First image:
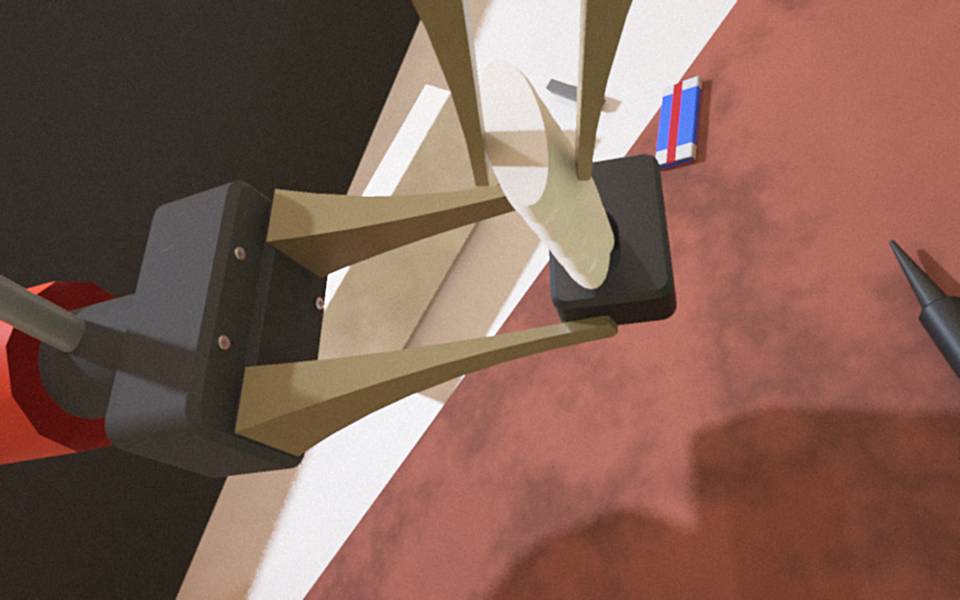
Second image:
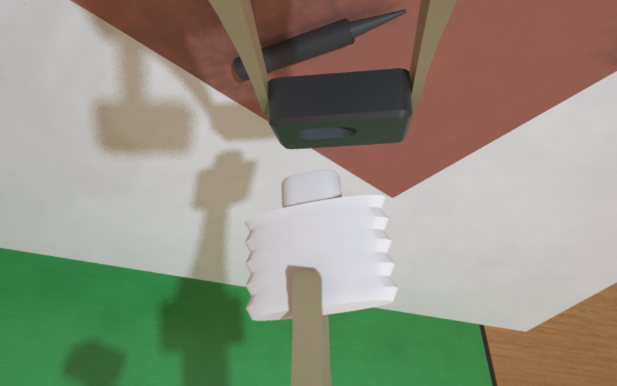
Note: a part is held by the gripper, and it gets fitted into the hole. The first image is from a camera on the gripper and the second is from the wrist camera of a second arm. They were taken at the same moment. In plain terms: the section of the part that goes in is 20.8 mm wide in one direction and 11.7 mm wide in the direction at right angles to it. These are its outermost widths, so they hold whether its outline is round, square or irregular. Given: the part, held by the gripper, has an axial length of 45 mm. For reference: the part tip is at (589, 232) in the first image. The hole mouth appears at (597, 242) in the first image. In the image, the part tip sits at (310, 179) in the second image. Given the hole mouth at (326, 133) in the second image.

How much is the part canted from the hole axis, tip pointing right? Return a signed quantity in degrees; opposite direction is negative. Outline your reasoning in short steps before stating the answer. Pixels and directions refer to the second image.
Tip at (310, 179)
30 mm back along its center line: (316, 262)
If it were straight, that would be at (313, 266)
The difference has a component of 3.4 px right
At about 3.04 px/mm, that's 3.4 / 3.04 = 1.1 mm
Its tail end leans asin(1.1 / 30) = 2° that way, so its tip points left
Answer: -2
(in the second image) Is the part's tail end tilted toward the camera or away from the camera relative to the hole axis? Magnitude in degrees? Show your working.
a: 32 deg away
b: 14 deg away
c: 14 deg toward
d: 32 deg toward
If it were straight, the part would be seen about 78° from end-on
It's seen about 64° from end-on
Its tail end leans 78 - 64 = 14° toward the camera, so its tip points away from the camera
Answer: c
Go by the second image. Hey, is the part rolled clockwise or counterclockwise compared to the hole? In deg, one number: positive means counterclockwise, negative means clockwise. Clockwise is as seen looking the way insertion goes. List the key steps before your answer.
Across its tip, its midline runs from (284, 184) to (337, 173)
Matched to the hole, that would run from (282, 182) to (338, 175)
So it's rolled about 12° counterclockwise
Answer: 12
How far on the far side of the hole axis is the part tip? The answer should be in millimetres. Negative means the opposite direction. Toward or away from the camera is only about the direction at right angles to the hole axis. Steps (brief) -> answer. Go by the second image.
The second image: tip at (310, 179), hole at (326, 133)
The first image: tip at (589, 232), hole at (597, 242)
Let g be the gap along the axis, d the offset away from the second image's camera, and s the offset to the right in the second image
s ≈ -6.3 mm
In the second image it looks 15.3 mm out along the axis: 0.95 g + 0.3 d + 0.01 s = 15.3
In the first image it looks -1.4 mm across the axis (right is positive): 0.97 d + 0.25 s = -1.4
Solving: g = 16.1 mm, d = 0.2 mm
Answer: 0.2
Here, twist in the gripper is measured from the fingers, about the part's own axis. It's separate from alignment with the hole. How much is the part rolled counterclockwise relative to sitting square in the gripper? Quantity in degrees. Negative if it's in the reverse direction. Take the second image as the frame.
11
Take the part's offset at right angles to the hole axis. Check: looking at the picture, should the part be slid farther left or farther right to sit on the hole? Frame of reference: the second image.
Farther right
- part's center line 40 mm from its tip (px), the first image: (522, 141)
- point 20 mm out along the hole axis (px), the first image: (586, 204)
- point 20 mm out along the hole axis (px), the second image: (329, 189)
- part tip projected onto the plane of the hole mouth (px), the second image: (308, 134)
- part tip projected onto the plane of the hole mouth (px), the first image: (598, 262)
